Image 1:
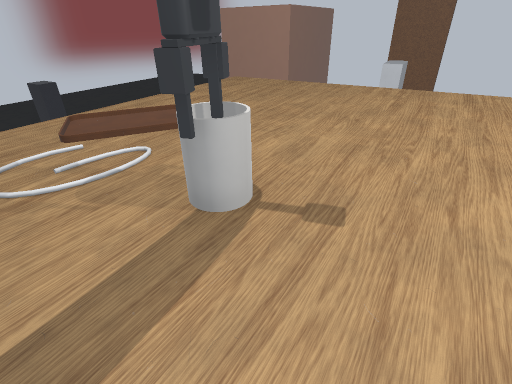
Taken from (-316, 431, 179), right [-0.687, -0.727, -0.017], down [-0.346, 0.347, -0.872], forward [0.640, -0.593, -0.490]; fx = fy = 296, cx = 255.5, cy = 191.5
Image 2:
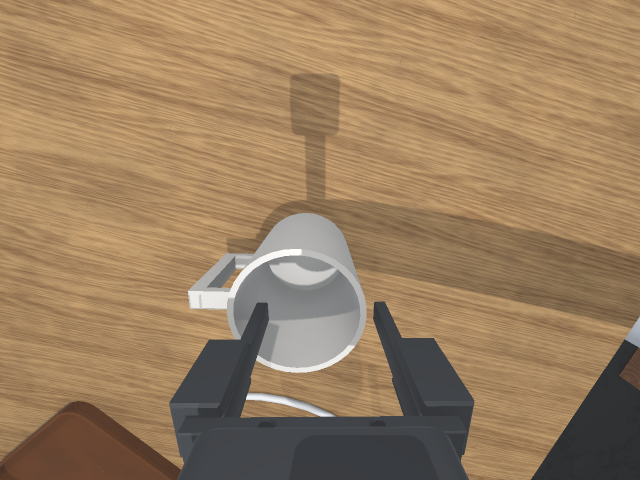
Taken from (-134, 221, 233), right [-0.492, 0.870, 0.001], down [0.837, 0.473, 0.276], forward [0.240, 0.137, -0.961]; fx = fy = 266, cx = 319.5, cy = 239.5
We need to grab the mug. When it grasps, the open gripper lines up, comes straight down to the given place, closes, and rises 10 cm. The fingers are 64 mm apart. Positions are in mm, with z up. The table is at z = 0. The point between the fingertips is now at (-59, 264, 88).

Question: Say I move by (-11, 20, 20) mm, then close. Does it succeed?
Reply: No
